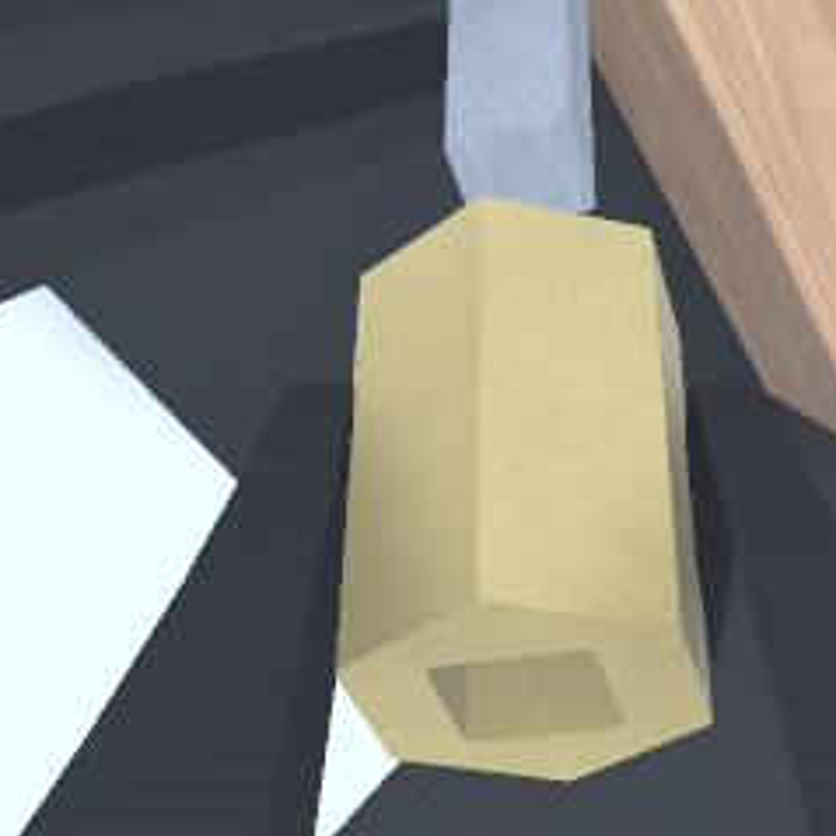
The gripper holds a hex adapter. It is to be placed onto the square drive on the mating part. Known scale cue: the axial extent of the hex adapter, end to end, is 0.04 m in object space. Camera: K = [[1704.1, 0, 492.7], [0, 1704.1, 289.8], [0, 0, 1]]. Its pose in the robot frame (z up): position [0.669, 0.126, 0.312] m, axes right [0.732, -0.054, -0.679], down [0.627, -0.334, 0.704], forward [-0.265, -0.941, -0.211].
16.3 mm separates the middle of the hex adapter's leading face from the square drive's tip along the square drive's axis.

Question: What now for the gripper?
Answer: It's lined up and straight, so slide it straight on.
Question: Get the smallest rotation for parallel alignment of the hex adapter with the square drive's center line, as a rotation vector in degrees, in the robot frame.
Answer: [0, 0, 0]
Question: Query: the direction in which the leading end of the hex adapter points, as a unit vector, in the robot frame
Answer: [-0.65, -0.36, -0.67]
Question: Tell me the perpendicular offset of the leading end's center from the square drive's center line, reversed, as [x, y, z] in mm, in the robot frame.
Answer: [-0.1, 0.1, 0.0]
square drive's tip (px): (521, 176)
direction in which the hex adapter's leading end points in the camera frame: [0.00, -0.76, 0.65]
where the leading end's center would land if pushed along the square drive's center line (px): (522, 177)
